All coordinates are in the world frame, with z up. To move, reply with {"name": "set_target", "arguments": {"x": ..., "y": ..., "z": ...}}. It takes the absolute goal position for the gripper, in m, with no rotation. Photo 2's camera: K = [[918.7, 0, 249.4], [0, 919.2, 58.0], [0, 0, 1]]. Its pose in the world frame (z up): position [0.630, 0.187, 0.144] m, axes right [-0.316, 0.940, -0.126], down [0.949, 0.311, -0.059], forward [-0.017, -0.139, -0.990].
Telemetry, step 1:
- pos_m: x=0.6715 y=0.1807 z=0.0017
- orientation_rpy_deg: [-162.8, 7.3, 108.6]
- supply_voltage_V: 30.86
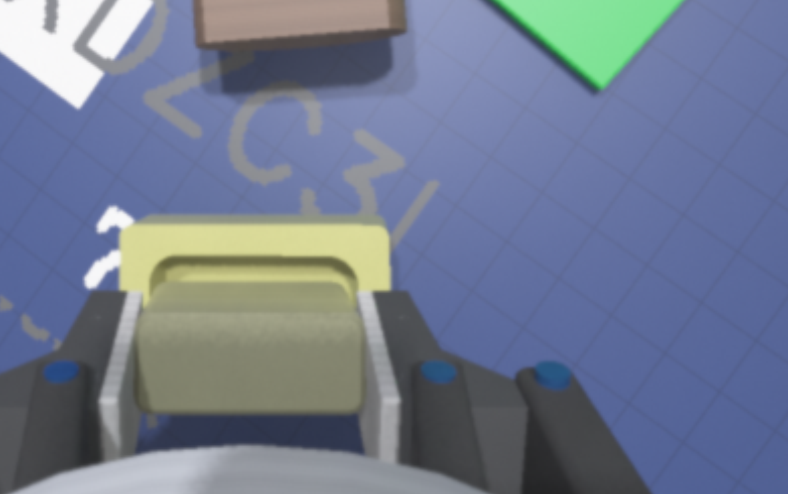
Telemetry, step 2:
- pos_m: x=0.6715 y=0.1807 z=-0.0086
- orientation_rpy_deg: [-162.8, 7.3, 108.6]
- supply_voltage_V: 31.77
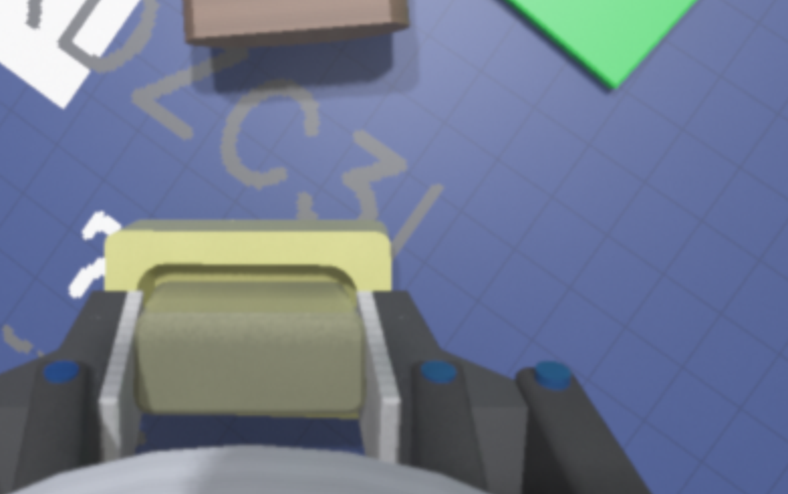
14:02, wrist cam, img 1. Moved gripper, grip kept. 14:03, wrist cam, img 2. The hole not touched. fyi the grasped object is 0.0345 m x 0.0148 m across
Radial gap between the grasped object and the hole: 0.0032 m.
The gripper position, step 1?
x=0.6715 y=0.1807 z=0.0017
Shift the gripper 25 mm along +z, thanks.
{"name": "set_target", "arguments": {"x": 0.6715, "y": 0.1807, "z": 0.0164}}
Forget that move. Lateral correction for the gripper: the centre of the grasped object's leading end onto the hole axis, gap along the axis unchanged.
{"name": "set_target", "arguments": {"x": 0.6725, "y": 0.1798, "z": -0.0086}}
